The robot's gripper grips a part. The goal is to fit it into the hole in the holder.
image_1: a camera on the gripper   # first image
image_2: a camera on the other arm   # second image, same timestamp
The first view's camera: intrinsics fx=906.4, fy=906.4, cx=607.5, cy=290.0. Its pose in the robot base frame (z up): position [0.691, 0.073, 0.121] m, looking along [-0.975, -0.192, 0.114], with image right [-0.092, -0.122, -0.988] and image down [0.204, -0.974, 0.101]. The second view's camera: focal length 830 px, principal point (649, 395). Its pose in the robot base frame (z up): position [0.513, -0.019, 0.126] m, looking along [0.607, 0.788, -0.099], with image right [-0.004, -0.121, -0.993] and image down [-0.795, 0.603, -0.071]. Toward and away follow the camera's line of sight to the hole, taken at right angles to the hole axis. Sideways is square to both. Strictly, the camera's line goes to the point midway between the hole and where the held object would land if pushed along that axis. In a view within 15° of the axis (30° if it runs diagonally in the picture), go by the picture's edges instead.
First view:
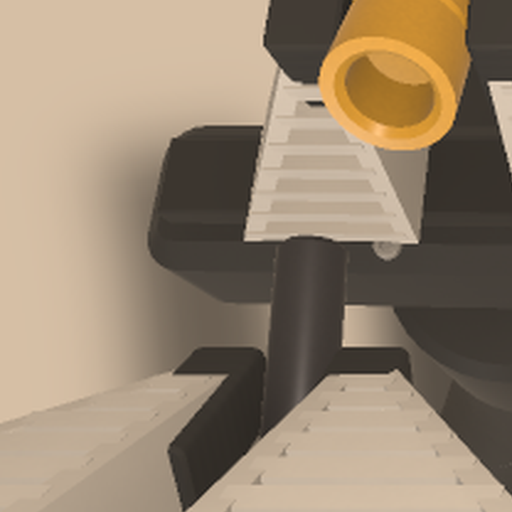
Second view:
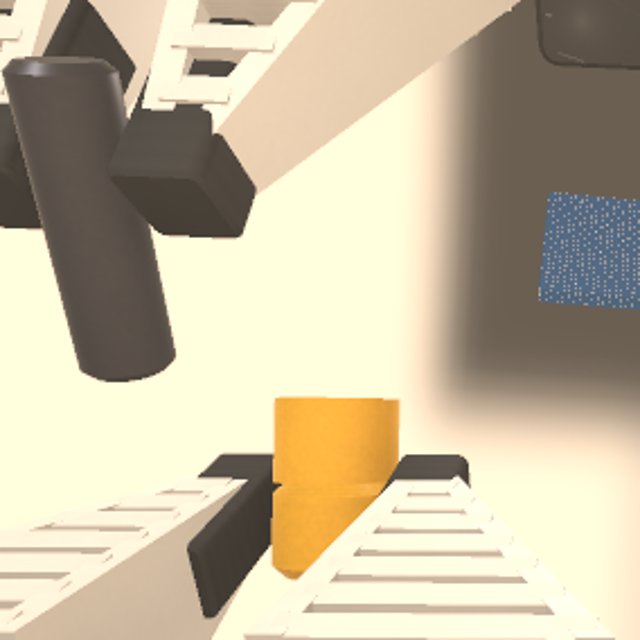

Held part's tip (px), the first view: (313, 244)
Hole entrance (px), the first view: (388, 96)
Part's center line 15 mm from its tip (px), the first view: (305, 351)
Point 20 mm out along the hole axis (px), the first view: (344, 210)
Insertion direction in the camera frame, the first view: [0.06, -0.74, 0.67]
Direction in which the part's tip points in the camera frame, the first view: [-0.02, -0.96, 0.27]
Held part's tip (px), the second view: (130, 368)
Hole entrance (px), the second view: (338, 398)
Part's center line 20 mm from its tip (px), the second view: (89, 188)
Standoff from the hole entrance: 3 mm
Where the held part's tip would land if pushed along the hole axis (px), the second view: (130, 393)
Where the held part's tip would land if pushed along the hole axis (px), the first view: (318, 230)

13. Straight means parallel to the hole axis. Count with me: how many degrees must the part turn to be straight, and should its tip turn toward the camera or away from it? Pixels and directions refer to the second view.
26 degrees, toward the camera.

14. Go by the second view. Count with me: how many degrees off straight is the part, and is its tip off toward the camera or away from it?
26 degrees, away from the camera.

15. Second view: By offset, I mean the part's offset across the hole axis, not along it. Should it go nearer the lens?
No

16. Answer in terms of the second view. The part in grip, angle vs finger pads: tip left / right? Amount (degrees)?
Left, 1°
